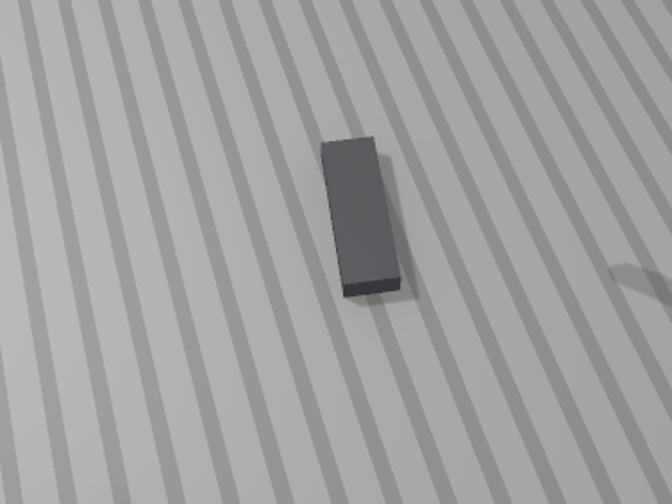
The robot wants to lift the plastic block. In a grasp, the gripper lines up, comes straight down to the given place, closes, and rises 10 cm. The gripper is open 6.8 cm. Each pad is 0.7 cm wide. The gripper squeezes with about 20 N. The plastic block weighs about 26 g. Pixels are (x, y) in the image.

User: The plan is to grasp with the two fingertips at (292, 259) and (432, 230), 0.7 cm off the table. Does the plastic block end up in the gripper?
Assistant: Yes.
